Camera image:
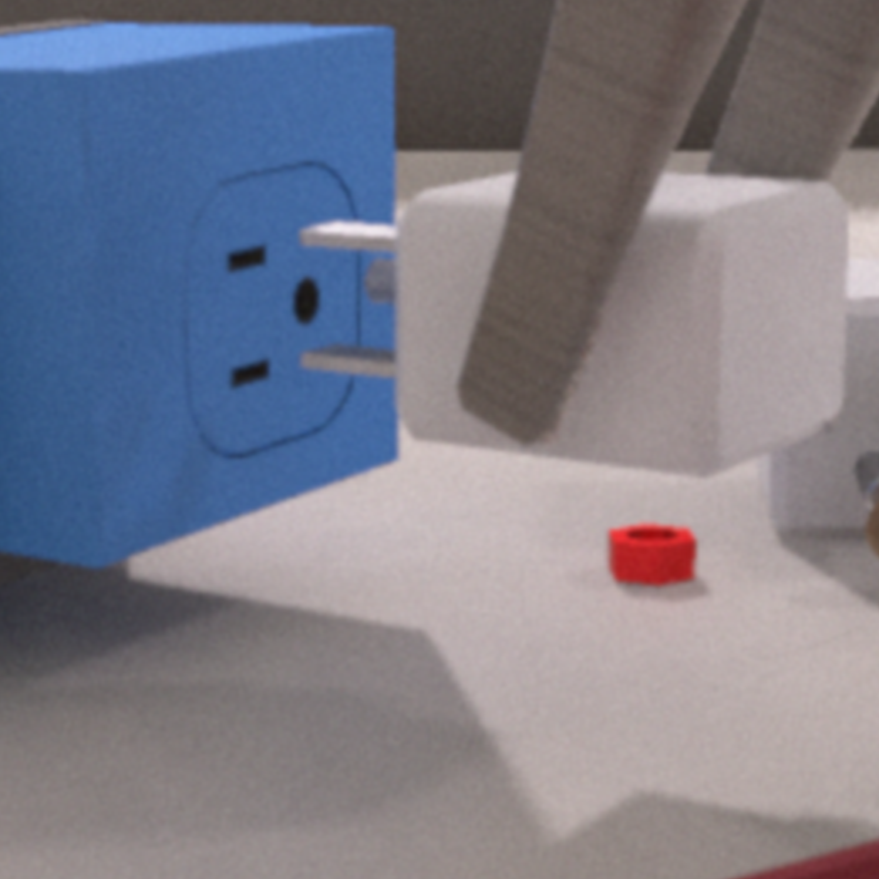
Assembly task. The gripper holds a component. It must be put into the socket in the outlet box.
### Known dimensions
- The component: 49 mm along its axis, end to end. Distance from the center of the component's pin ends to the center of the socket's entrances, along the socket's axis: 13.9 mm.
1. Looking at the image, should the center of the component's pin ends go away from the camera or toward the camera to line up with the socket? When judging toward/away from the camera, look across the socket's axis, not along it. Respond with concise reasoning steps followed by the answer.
Tip at [343, 287], socket at [276, 309]
Gap along the axis ≈ 13.9 mm
Pushed straight in, it lands at [236, 278]
Its miss has a component of 42.6 px toward the camera
Scale that way ≈ 5.34 px/mm
Offset = 42.6 / 5.34 = 8.0 mm
Final answer: Away
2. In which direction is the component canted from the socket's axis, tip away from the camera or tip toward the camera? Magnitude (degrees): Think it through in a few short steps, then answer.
If it were straight, the component would be seen about 56° from end-on
It's seen about 57° from end-on
Its back end leans 57 - 56 = 1° away from the camera, so its tip points toward the camera
Final answer: Toward, 1 deg
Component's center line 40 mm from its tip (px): [695, 319]
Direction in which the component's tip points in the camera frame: [-0.77, -0.12, 0.63]
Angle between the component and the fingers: 68 deg
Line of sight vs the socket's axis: 55 deg
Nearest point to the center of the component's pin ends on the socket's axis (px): [381, 319]
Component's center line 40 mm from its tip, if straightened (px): [693, 317]
